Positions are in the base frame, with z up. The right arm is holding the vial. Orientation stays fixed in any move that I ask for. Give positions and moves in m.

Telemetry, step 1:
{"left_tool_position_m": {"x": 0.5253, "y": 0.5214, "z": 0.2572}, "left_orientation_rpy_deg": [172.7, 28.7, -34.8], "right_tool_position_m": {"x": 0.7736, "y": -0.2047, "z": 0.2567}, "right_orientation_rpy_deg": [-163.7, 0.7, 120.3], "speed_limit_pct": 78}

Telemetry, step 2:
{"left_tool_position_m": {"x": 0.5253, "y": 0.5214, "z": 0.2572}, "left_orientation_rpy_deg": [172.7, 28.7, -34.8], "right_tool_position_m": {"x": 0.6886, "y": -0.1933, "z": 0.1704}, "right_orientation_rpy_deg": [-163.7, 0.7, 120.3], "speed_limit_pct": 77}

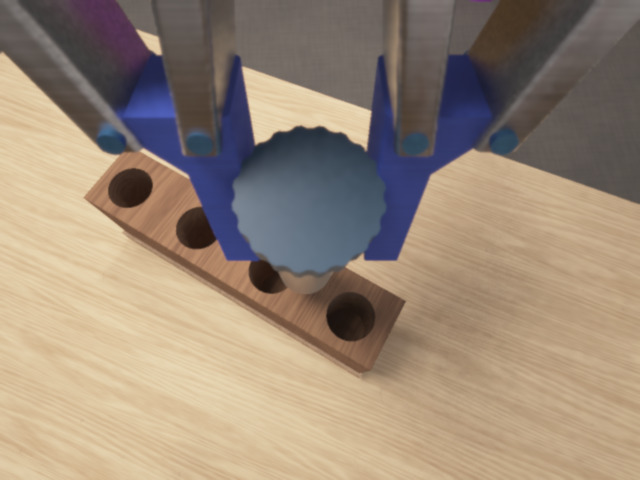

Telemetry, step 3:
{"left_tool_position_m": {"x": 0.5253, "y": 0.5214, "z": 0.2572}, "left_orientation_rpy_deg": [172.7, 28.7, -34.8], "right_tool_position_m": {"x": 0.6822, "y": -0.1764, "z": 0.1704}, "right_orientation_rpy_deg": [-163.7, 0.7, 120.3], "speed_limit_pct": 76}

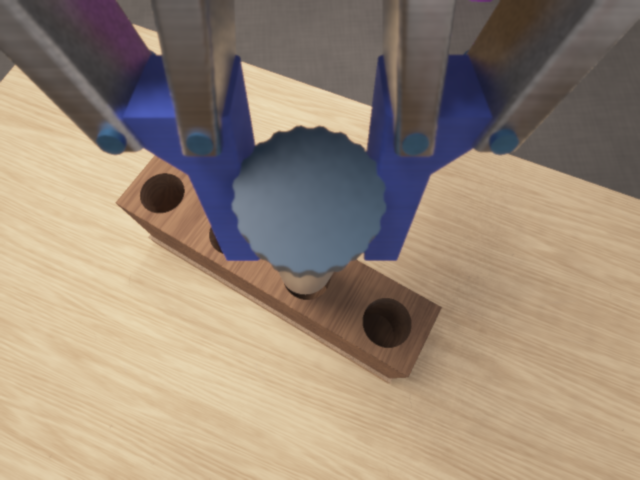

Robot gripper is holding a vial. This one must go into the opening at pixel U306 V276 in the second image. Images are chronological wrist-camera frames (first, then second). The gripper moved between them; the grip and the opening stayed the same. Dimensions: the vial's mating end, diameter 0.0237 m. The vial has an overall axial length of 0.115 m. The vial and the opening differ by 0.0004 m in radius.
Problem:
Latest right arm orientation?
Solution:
[-163.7, 0.7, 120.3]
